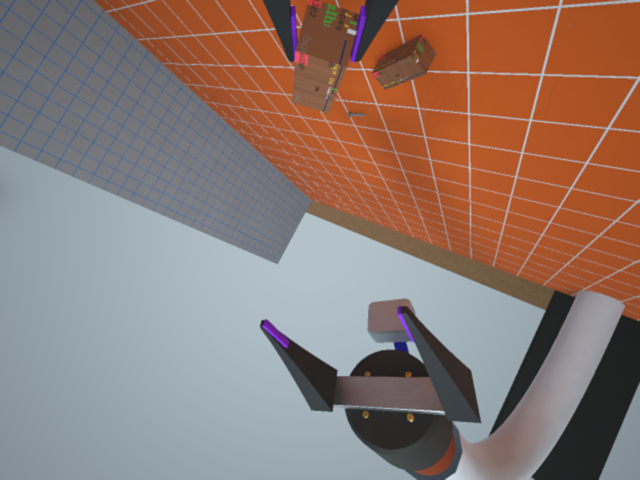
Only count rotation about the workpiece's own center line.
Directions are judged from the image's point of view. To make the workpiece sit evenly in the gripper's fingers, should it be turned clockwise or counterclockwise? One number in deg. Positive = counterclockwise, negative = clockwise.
15
